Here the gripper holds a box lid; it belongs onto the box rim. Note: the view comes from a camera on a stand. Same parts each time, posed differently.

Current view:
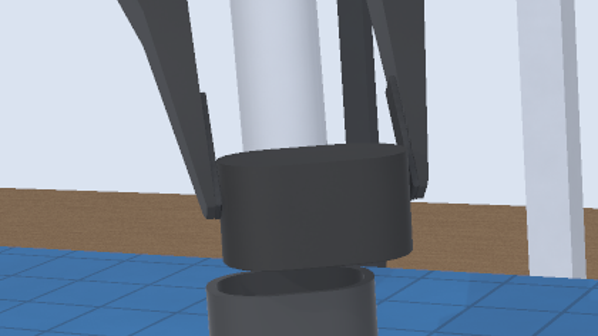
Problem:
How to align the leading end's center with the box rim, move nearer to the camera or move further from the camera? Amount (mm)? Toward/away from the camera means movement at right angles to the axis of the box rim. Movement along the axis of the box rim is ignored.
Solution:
Further, 3.5 mm
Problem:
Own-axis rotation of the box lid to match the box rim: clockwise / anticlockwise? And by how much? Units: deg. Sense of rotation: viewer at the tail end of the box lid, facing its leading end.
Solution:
Clockwise, 3.5 degrees
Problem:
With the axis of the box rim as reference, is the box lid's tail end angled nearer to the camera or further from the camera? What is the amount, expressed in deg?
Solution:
Further, 2.1 degrees
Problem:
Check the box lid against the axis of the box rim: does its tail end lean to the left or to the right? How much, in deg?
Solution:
Right, 0.4 degrees
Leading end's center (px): (317, 255)
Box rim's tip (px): (290, 280)
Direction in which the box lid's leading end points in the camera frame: [0.06, 0.99, 0.10]

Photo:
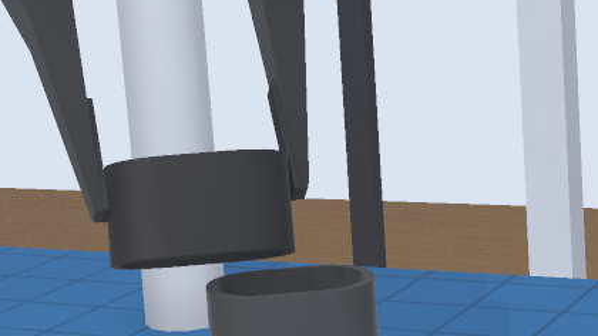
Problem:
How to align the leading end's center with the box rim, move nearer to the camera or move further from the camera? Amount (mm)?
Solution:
Nearer, 8.6 mm
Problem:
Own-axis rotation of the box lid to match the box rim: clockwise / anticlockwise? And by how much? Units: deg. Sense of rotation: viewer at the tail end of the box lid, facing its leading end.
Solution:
Anticlockwise, 1.3 degrees
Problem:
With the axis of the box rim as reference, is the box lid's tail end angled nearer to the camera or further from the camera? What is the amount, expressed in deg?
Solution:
Further, 17.1 degrees
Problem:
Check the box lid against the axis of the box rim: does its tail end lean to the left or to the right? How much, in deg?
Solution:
Left, 0.7 degrees
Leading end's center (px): (203, 259)
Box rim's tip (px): (290, 280)
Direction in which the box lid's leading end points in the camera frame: [0.09, 0.98, -0.17]

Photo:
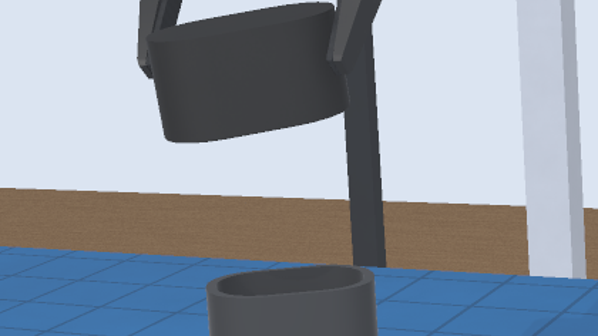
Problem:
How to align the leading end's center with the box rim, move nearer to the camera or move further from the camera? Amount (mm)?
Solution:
Nearer, 3.9 mm
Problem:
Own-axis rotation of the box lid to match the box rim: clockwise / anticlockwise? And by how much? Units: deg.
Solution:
Anticlockwise, 1.0 degrees
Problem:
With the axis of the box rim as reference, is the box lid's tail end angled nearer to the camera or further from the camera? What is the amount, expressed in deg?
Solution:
Nearer, 3.2 degrees
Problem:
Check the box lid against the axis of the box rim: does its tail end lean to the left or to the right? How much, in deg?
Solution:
Left, 6.0 degrees
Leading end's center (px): (257, 120)
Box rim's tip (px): (290, 280)
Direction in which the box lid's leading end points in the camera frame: [0.17, 0.97, 0.19]

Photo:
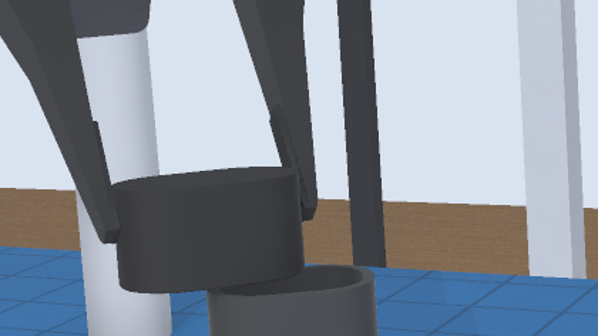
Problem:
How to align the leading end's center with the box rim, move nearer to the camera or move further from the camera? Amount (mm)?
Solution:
Nearer, 5.1 mm
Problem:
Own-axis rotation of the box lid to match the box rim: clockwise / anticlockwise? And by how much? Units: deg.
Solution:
Clockwise, 11.6 degrees
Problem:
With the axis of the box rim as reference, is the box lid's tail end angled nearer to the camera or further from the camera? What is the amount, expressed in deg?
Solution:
Further, 3.3 degrees
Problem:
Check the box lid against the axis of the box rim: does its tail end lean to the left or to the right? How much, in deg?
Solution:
Left, 0.1 degrees
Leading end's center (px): (212, 276)
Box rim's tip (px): (290, 280)
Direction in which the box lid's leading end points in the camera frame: [0.07, 0.99, 0.07]

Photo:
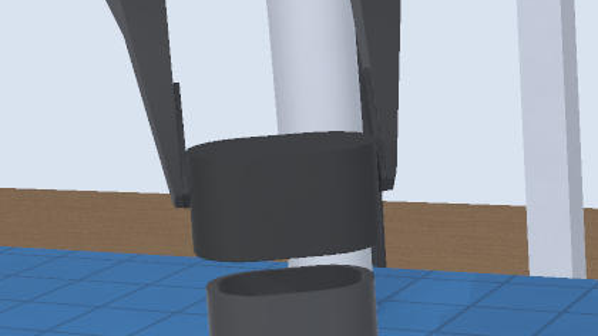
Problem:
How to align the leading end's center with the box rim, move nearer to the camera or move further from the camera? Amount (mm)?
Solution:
0.0 mm
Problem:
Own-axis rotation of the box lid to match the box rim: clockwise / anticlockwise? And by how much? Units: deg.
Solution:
0.0 degrees
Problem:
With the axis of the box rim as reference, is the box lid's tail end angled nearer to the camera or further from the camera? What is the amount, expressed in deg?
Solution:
0.0 degrees
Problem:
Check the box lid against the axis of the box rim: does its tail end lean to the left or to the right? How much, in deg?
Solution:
0.0 degrees
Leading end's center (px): (287, 244)
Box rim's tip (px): (290, 280)
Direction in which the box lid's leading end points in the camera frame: [0.07, 0.99, 0.13]

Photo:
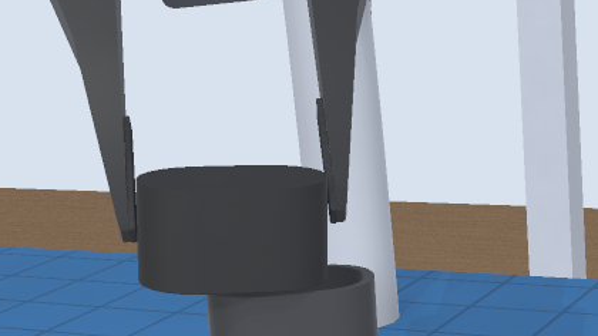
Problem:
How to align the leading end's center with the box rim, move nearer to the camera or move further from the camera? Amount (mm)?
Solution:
Further, 1.9 mm
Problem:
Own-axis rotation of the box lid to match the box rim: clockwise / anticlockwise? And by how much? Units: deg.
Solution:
Anticlockwise, 0.6 degrees
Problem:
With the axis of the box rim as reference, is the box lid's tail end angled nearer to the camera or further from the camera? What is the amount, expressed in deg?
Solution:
Nearer, 0.5 degrees
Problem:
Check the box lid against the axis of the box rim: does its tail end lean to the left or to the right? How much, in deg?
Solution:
Right, 3.4 degrees
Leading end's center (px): (233, 277)
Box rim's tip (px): (290, 280)
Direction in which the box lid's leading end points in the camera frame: [0.01, 0.99, 0.14]

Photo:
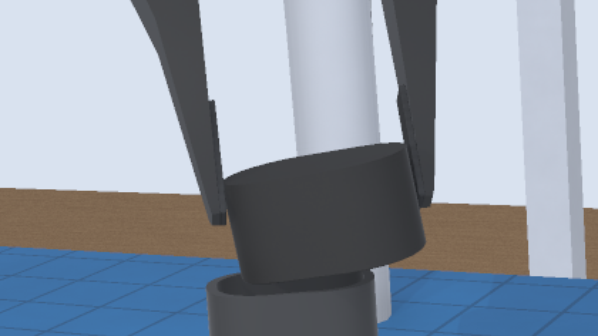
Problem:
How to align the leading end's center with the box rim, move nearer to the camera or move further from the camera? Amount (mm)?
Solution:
Nearer, 0.5 mm
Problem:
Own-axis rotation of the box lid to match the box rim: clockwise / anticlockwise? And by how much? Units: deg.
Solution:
Anticlockwise, 24.4 degrees
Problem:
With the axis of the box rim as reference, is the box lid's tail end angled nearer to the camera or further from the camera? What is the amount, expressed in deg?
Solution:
Further, 1.8 degrees
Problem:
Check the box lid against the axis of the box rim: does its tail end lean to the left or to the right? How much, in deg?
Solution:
Left, 8.3 degrees
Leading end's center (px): (333, 261)
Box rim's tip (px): (290, 280)
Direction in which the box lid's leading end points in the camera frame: [0.21, 0.97, 0.10]
